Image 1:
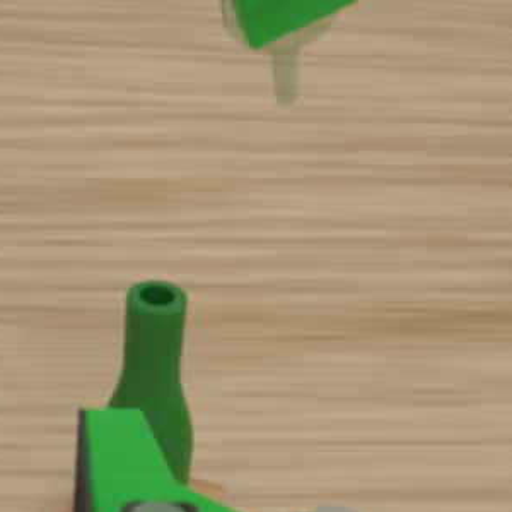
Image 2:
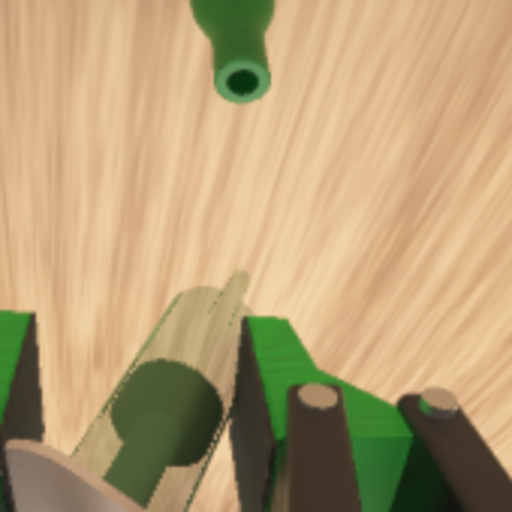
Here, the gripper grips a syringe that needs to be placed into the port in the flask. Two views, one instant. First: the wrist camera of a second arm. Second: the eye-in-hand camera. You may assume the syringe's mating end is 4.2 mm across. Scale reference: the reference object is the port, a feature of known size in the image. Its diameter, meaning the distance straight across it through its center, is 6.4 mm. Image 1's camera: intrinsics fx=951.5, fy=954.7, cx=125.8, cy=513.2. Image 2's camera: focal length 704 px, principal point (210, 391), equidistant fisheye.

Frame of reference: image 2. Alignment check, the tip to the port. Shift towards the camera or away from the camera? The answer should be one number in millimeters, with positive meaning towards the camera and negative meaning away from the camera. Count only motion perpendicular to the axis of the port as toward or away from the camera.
17.4
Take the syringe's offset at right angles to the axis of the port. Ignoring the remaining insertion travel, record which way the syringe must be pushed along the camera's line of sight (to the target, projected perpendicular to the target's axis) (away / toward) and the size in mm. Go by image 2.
Toward, 17.4 mm
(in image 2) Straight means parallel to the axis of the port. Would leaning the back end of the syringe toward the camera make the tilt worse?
Yes
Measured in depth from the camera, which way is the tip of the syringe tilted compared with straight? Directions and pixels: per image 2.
Away from the camera
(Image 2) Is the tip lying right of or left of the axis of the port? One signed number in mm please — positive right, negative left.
-3.6
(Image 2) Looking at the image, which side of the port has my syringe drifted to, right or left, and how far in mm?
Left, 3.6 mm
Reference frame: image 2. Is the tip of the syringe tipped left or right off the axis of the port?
Right
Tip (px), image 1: (286, 96)
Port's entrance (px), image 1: (157, 295)
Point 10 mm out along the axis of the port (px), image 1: (161, 244)
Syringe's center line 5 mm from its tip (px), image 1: (285, 72)
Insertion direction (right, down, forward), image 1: [-0.05, 0.70, 0.71]
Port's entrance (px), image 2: (242, 82)
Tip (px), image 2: (241, 277)
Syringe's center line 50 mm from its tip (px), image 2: (134, 475)
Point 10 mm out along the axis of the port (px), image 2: (246, 113)
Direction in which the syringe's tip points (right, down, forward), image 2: [0.31, -0.62, 0.72]
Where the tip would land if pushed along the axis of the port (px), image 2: (231, 150)
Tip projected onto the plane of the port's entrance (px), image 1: (254, 292)
